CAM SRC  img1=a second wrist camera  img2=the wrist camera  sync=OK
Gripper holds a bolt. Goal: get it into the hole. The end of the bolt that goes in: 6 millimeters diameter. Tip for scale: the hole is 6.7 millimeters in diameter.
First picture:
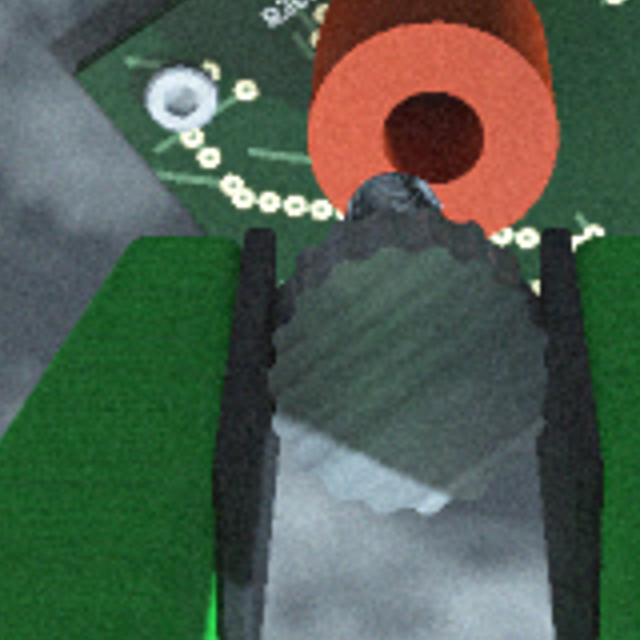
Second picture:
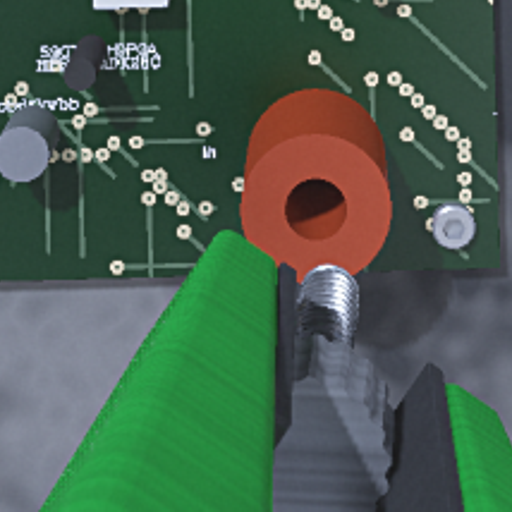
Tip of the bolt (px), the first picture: [393, 216]
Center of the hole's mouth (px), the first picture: [433, 138]
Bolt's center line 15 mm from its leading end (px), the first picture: [403, 317]
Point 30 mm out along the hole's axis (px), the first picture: [438, 388]
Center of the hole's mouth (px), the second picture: [315, 209]
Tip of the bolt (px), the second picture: [330, 291]
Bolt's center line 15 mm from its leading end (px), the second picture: [313, 394]
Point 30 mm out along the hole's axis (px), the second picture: [314, 370]
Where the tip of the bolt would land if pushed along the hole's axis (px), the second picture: [329, 230]
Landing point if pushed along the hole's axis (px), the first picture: [394, 123]

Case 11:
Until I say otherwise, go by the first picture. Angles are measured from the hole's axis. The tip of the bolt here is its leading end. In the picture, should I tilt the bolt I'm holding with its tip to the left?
No

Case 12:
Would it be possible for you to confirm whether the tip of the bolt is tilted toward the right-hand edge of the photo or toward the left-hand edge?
It is tilted toward the left-hand edge.

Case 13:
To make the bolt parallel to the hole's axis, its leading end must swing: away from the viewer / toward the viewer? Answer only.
Toward

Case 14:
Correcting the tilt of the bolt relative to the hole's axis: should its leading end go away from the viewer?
No

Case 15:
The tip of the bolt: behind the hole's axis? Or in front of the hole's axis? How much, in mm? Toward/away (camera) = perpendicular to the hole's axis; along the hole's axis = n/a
1 mm in front

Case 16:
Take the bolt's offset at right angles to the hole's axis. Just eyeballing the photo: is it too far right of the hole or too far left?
It's too far left.

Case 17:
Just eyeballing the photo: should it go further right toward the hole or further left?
It should go further right.

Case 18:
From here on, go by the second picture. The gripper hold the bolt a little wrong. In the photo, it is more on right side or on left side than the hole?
Right side

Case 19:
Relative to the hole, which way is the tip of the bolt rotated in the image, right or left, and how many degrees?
Right, 6 degrees

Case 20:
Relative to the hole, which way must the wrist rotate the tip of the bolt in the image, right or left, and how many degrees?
Left, 6 degrees
